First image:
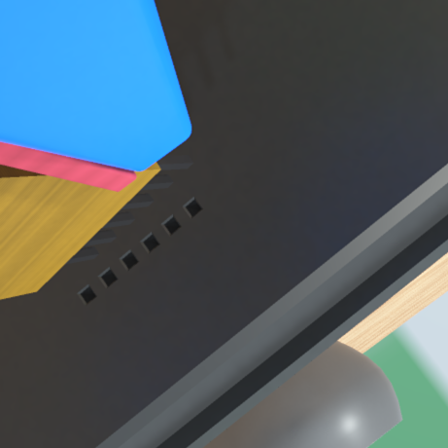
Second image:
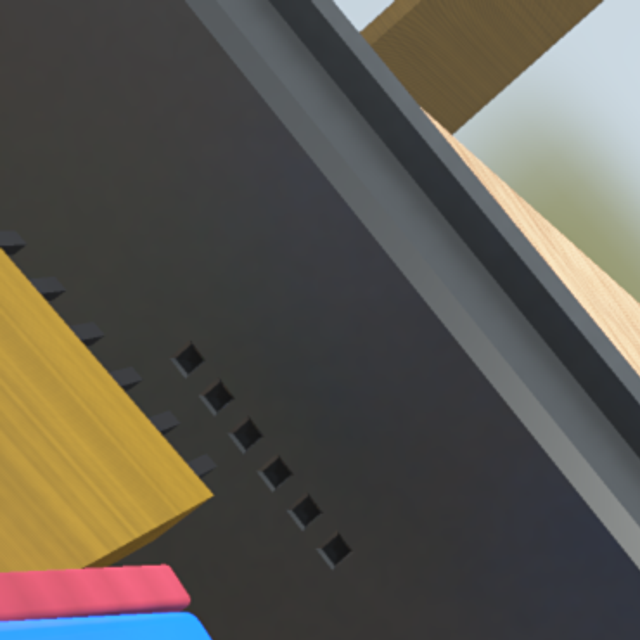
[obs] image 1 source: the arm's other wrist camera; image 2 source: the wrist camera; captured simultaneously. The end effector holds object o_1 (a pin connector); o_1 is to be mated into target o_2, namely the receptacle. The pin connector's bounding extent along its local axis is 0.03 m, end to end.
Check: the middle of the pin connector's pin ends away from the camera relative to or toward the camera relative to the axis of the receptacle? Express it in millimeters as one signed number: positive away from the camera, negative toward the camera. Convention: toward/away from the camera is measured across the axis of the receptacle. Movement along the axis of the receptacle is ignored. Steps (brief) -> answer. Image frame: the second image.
The second image: tip at (112, 355), receptacle at (260, 453)
The first image: tip at (139, 209), receptacle at (139, 251)
Let g be the gap along the axis, d the offset away from the second image's camera, and s the offset downward in the second image
s ≈ -5.0 mm
In the second image it looks 9.2 mm out along the axis: 0.5 g + 0.87 d + 0.04 s = 9.2
In the first image it looks -4.7 mm across the axis (down is positive): -1.0 d - 0.07 s = -4.7
Solving: g = 10.0 mm, d = 5.0 mm
So: +5.0
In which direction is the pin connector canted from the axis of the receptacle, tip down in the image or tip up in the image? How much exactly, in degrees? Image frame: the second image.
up, 11°
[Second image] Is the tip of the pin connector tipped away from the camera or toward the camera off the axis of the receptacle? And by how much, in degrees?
away, 13°
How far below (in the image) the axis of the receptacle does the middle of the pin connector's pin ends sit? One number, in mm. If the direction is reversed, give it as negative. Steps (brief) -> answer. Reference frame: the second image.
Tip at (112, 355), receptacle at (260, 453)
Gap along the axis ≈ 10.2 mm
Pushed straight in, it lands at (204, 373)
Its miss has a component of 71.1 px up in the image
Scale that way ≈ 14.25 px/mm
Offset = 71.1 / 14.25 = 5.0 mm
So: -5.0
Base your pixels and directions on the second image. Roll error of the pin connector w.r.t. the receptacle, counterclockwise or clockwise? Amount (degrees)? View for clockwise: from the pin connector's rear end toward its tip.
clockwise, 4°
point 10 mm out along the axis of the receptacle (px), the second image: (174, 445)
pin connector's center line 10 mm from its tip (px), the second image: (34, 374)
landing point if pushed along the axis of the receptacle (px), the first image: (184, 218)
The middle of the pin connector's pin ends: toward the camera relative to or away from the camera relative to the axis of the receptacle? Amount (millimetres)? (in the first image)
toward, 5.1 mm
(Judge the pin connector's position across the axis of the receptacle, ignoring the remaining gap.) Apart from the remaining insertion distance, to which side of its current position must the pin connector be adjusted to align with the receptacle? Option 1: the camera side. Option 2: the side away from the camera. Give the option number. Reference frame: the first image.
2
